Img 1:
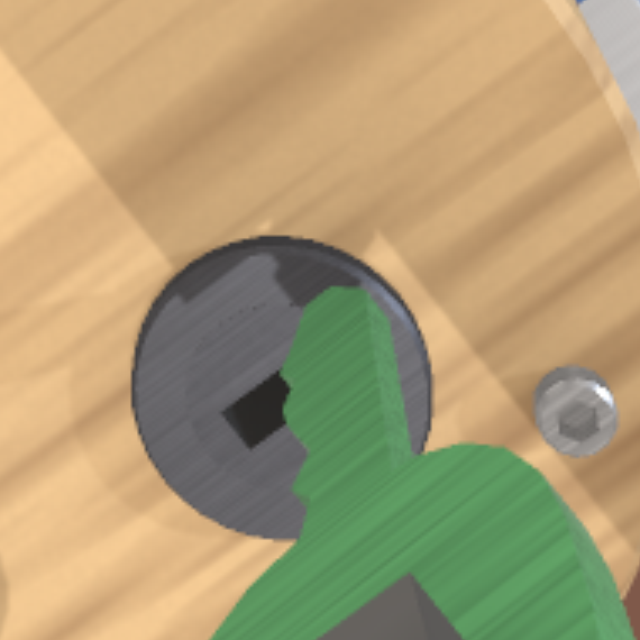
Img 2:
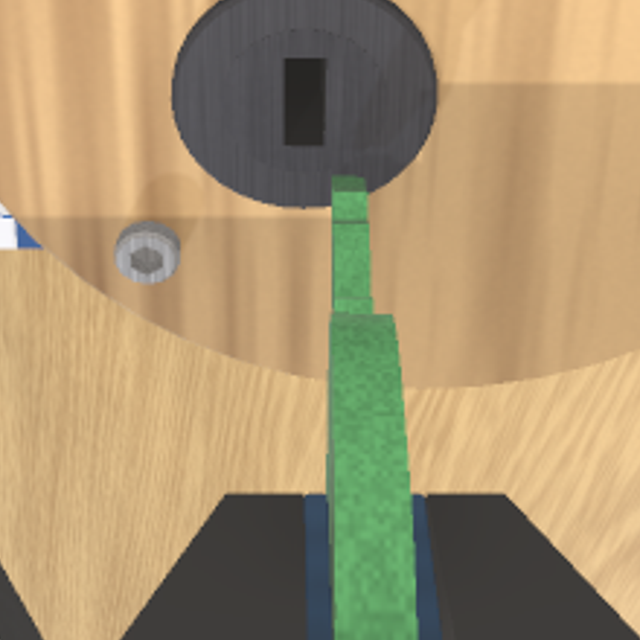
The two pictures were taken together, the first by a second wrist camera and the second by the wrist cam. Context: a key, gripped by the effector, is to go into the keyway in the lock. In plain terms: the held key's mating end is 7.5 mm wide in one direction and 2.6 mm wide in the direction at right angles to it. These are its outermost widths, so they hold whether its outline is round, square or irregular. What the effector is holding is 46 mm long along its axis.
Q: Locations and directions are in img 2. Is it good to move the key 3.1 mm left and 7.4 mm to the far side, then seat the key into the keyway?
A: No. That move goes the wrong way. Tilt the key's tail end 3° to the near side, pivoting on its tip. Move the key 3.1 mm left and 7.4 mm to the near side. Then guide it straight in.
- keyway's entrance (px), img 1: (280, 397)
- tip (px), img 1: (330, 310)
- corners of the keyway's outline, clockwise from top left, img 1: (220, 412), (312, 344), (342, 383), (249, 449)
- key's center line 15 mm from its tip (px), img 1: (346, 471)
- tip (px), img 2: (347, 187)
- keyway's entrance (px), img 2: (304, 102)
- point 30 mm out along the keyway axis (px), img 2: (310, 398)
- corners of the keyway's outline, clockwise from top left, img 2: (283, 57), (326, 57), (324, 146), (283, 145)
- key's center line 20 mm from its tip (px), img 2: (355, 388)
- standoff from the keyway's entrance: 1.4 mm
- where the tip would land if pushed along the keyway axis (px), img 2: (346, 177)
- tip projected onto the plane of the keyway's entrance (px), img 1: (329, 298)

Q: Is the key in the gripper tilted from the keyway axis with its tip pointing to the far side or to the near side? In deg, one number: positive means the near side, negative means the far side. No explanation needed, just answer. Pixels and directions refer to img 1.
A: -1
